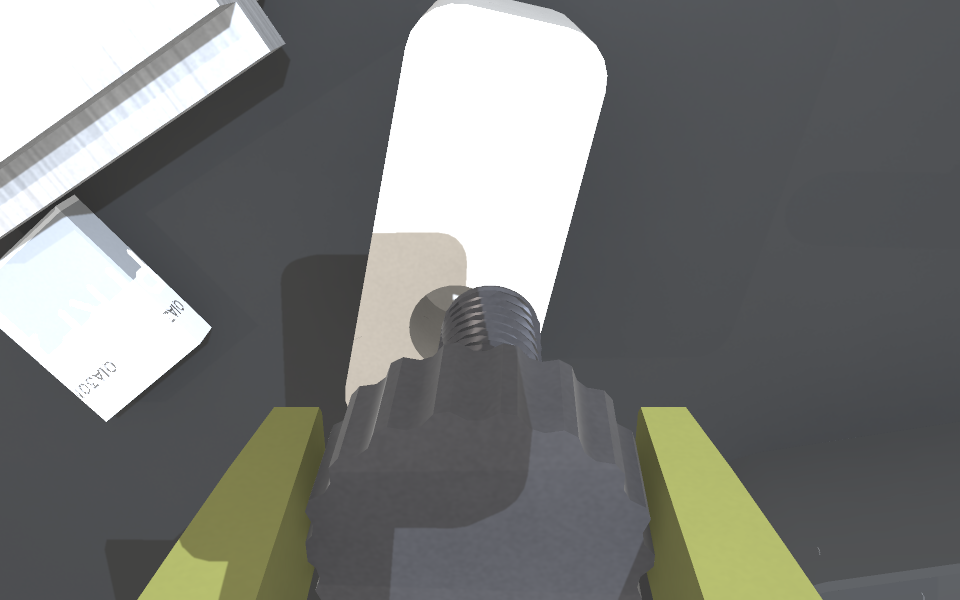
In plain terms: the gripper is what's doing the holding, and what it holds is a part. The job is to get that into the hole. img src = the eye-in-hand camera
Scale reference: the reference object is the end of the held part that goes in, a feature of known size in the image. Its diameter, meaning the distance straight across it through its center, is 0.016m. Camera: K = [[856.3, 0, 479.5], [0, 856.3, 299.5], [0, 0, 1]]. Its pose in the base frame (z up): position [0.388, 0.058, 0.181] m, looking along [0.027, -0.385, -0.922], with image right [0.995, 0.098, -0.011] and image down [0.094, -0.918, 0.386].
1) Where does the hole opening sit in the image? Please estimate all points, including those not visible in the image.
x=456, y=329
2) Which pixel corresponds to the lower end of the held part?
x=491, y=326
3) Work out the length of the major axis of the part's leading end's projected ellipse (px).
89
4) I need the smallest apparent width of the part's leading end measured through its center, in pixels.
77
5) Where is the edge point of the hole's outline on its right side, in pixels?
x=503, y=331
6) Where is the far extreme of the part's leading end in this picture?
x=489, y=364
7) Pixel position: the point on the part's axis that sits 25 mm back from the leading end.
x=485, y=417
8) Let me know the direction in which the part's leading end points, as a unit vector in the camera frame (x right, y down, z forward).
[0.04, -0.46, 0.89]
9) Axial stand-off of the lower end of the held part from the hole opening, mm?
15.8 mm
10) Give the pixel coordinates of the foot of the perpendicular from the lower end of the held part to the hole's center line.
x=452, y=368
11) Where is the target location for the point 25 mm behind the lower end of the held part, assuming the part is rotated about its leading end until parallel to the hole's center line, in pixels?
x=491, y=403
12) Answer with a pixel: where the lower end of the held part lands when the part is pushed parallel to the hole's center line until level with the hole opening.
x=491, y=289
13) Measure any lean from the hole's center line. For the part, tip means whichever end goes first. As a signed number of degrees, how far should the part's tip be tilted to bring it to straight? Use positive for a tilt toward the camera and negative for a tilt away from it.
-5°
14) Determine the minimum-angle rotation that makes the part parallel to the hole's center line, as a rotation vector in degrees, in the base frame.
[-5, 1, 0]
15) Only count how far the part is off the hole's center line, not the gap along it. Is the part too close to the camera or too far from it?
Too close
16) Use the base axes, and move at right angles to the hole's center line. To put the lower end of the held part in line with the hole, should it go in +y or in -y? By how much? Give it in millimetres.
8.3 mm -y
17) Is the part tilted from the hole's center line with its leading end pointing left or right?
Right
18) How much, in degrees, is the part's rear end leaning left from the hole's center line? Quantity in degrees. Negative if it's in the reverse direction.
2
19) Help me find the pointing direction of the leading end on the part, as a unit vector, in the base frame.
[0.02, 0.09, -1.00]
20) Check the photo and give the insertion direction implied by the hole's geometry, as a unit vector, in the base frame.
[0.00, 0.00, -1.00]
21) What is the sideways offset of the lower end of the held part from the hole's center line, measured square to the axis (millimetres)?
10.0
